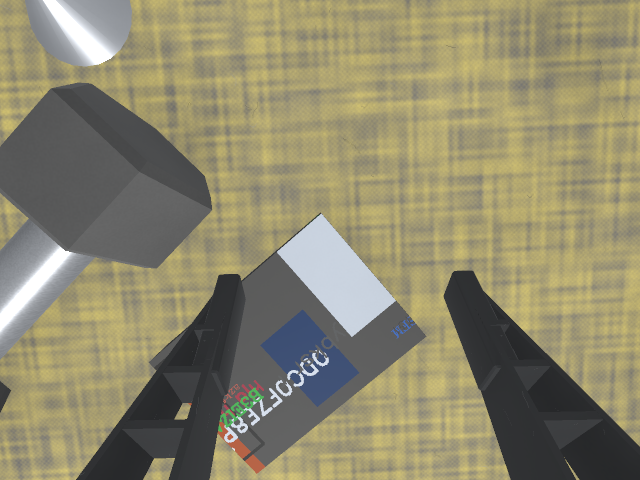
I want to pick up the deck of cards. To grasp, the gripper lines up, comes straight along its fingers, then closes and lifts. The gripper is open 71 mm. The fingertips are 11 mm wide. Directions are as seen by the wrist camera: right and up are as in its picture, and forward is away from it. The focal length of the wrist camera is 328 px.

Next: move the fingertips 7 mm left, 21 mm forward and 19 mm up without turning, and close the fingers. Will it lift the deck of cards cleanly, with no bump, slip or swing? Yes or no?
No
